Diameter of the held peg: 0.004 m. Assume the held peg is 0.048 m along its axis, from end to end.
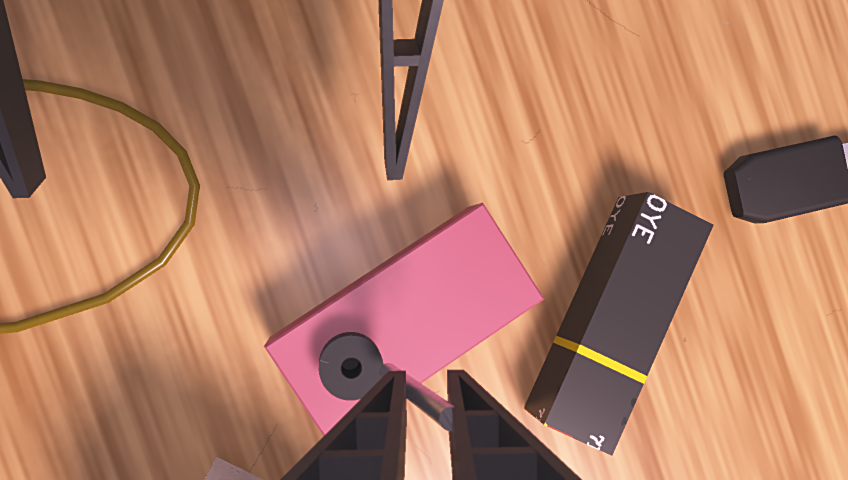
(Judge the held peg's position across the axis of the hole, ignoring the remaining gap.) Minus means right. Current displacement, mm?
-8.0 mm

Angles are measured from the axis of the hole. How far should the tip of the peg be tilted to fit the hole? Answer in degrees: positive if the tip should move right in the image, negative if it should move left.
+7.6°

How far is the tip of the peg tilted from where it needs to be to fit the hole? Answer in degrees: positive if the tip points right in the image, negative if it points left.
-7.6°
